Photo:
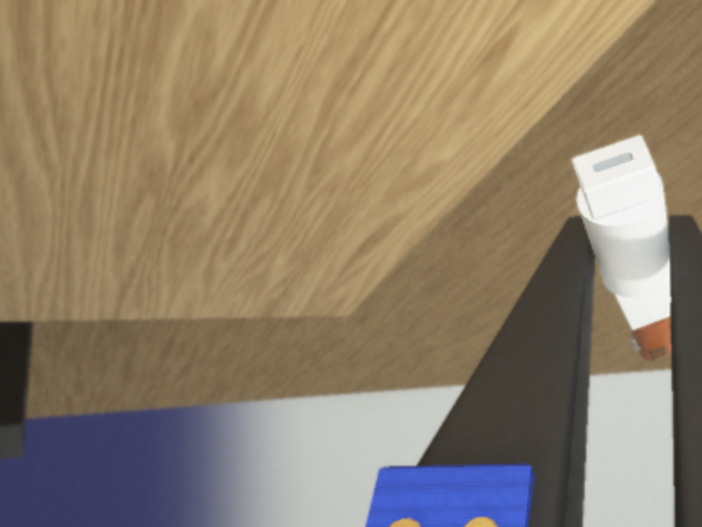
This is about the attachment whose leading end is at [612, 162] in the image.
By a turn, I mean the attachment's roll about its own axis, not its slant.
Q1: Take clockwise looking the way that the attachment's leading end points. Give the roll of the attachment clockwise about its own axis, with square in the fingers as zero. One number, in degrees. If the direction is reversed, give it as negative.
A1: 19.8
